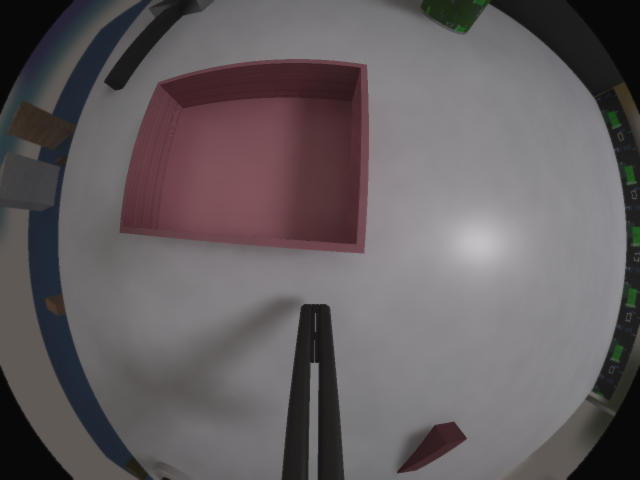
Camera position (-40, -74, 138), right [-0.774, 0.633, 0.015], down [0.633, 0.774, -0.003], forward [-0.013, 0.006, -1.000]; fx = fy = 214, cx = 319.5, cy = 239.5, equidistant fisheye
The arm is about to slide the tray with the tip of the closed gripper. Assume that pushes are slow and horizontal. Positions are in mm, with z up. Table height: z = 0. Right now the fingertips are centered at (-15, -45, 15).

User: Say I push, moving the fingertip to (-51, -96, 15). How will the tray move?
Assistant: It slides, and turns counterclockwise by about 10° (seen from above).
